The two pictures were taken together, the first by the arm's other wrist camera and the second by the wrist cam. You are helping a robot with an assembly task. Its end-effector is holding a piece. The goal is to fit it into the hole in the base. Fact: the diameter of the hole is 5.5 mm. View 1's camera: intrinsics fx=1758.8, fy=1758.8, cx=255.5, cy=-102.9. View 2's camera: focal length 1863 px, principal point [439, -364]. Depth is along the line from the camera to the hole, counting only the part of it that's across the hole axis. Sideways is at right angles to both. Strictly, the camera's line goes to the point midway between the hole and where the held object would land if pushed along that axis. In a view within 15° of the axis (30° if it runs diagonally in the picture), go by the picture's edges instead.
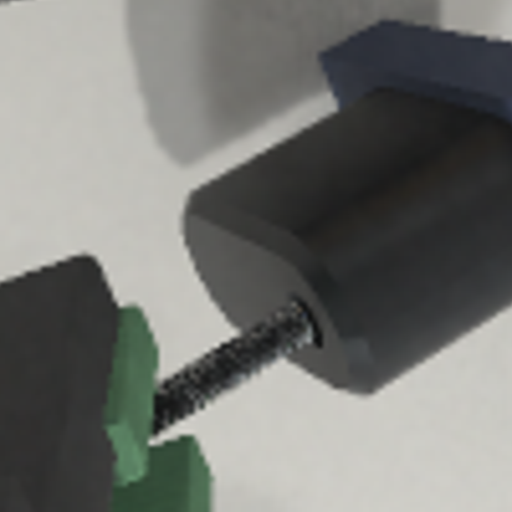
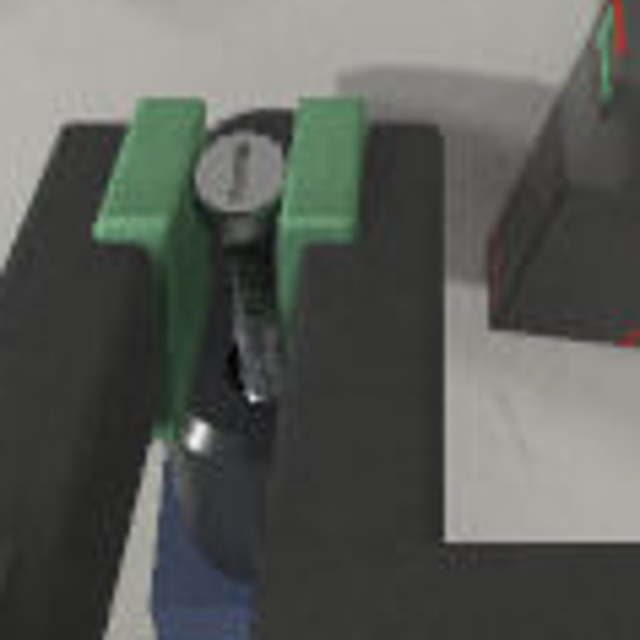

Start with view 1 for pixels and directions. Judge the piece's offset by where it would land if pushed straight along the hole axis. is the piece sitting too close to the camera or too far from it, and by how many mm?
too close to the camera, 2.5 mm
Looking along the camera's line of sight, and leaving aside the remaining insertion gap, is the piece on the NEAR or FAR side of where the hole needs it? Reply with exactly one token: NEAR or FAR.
NEAR
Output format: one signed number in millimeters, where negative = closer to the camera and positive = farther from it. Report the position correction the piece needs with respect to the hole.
2.5
